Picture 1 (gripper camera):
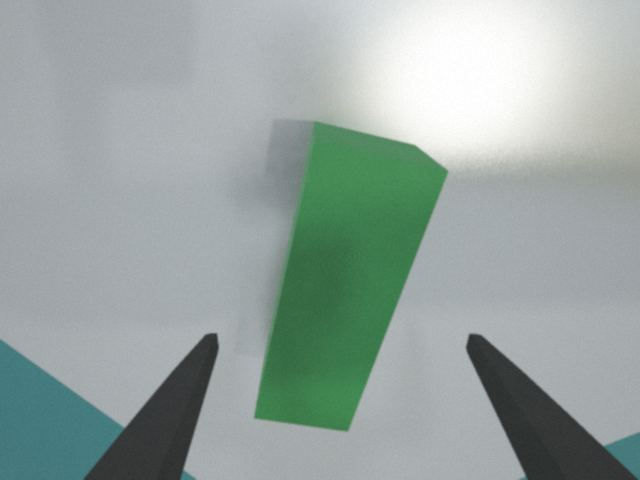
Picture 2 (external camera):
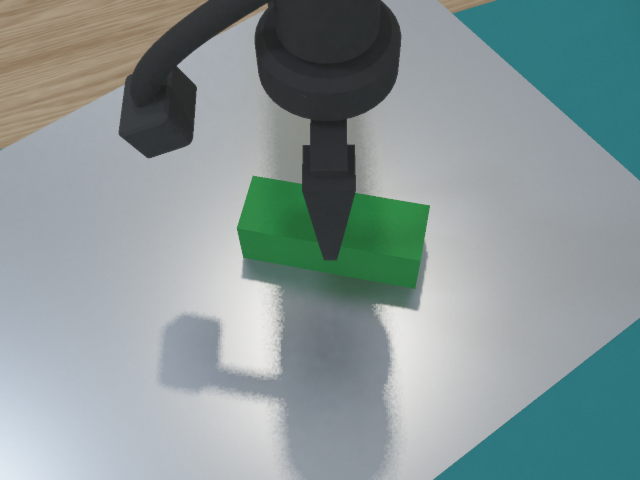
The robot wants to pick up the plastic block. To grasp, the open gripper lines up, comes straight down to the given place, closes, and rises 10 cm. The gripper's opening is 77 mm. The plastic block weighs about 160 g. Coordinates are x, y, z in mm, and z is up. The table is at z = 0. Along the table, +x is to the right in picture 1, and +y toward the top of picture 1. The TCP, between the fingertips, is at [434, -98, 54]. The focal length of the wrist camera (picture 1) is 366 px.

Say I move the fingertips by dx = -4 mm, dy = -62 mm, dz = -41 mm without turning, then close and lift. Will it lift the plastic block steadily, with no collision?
No.
